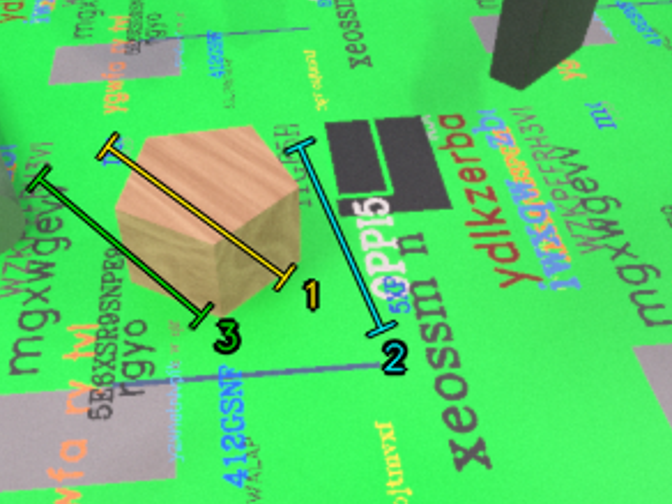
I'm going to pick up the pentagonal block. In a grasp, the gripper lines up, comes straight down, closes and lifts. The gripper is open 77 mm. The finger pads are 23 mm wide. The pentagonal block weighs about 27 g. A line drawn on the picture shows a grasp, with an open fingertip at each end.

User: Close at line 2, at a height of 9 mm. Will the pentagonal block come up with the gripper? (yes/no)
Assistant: no
